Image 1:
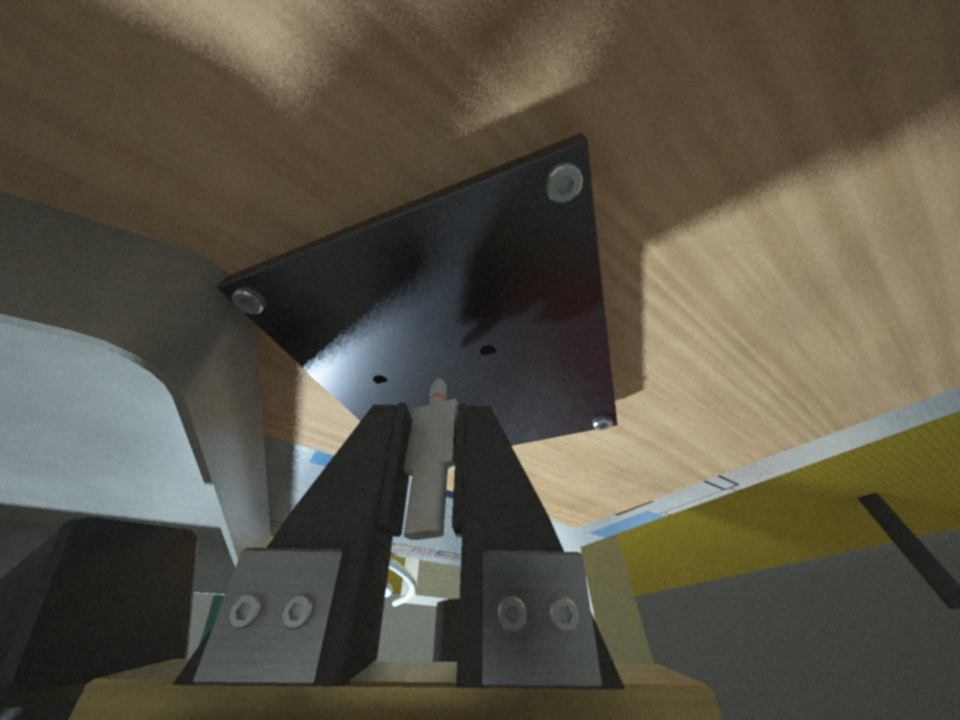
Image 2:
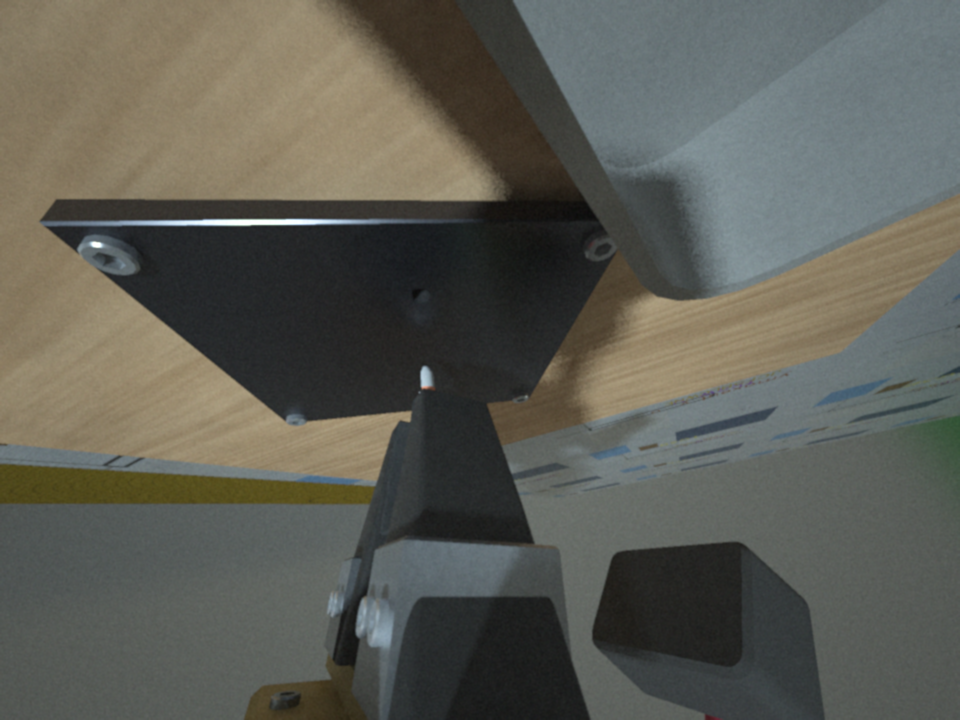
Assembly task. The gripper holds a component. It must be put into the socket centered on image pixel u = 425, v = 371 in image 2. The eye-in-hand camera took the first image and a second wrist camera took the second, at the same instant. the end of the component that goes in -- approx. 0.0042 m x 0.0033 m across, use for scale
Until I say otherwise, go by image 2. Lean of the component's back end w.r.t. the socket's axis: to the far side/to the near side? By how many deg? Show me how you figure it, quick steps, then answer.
If it were straight, the component would be seen about 61° from end-on
It's seen about 61° from end-on
Its back end leans 61 - 61 = 0°
=> 0 degrees
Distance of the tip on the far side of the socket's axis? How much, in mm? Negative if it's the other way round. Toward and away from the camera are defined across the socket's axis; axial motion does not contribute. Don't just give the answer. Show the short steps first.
Image 2: tip at (425, 368), socket at (425, 371)
Image 1: tip at (439, 380), socket at (488, 351)
Let g be the gap along the axis, d the offset away from image 2's camera, and s the offset to the right in image 2
s ≈ -0.1 mm
In image 2 it looks -0.9 mm out along the axis: 0.88 g + 0.47 d = -0.9
In image 1 it looks -14.2 mm across the axis (right is positive): 0.96 d - 0.29 s = -14.2
Solving: g = 6.9 mm, d = -14.8 mm
=> -14.8
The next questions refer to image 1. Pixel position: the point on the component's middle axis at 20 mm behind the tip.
(433, 441)
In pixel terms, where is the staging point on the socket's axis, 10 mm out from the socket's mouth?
(489, 376)
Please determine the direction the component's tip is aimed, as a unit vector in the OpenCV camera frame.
[-0.01, -0.70, 0.71]
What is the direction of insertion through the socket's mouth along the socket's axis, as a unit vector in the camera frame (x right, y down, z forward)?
[-0.01, -0.70, 0.71]
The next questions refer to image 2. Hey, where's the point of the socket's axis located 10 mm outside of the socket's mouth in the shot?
(427, 400)
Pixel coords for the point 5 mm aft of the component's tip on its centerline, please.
(426, 384)
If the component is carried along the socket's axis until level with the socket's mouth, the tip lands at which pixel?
(423, 346)
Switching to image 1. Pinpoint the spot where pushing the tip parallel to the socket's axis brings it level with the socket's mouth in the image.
(441, 363)
